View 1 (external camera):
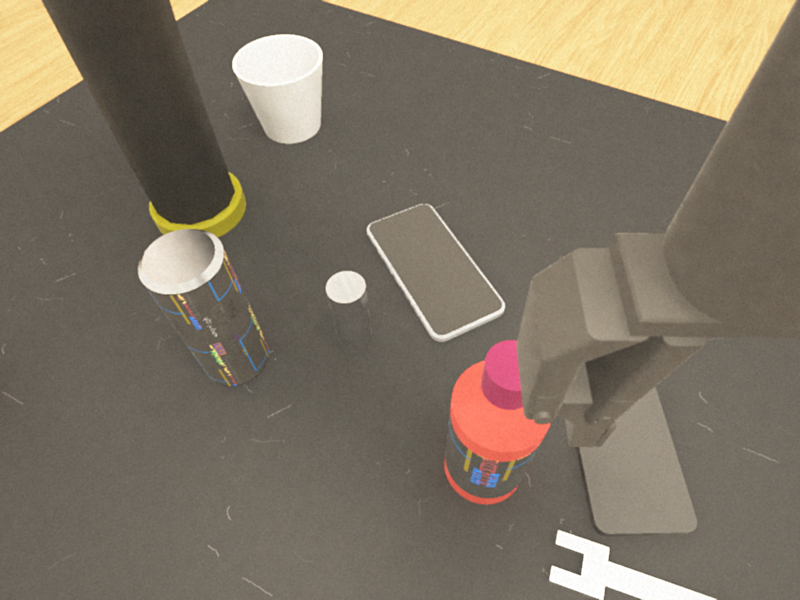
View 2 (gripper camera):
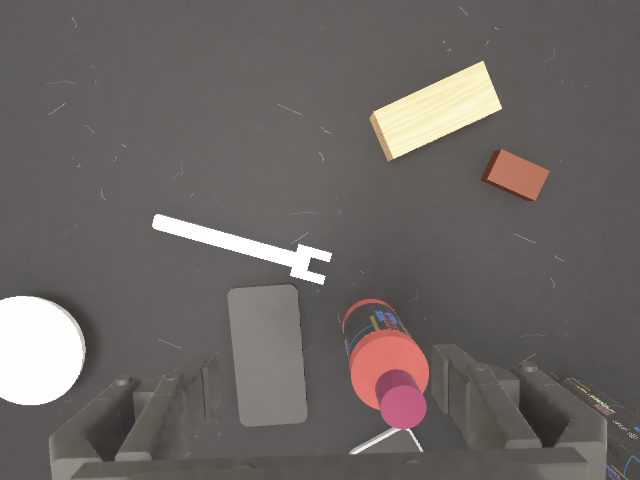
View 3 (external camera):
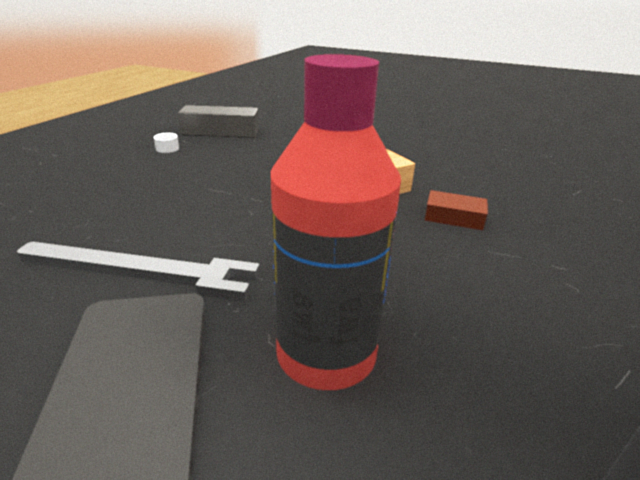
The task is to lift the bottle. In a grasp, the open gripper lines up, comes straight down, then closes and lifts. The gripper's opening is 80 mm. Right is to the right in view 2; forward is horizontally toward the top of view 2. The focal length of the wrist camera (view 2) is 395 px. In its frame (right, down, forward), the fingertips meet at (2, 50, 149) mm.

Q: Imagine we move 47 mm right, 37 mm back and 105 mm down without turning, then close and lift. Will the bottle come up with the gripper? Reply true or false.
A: false

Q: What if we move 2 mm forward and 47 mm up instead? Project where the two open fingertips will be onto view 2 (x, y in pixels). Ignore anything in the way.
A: (173, 452) and (482, 442)
